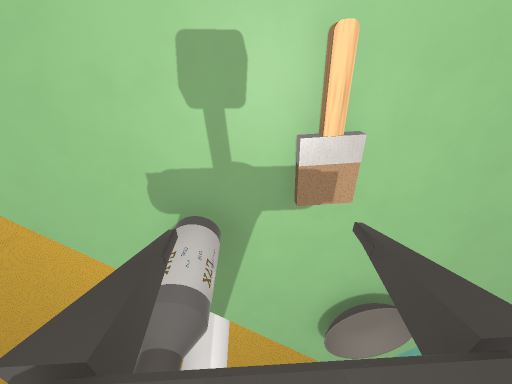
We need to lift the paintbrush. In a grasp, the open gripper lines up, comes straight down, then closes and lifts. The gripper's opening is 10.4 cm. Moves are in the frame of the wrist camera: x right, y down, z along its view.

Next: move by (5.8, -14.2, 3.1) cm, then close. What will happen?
It's held firmly, and lifts cleanly.

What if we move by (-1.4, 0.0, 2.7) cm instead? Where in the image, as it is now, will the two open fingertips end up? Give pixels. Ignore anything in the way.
(171, 225) and (316, 219)

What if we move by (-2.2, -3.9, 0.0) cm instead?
(139, 164) and (316, 160)

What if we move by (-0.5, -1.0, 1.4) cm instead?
(177, 212) and (335, 207)

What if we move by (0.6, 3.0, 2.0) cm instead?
(196, 271) and (347, 264)
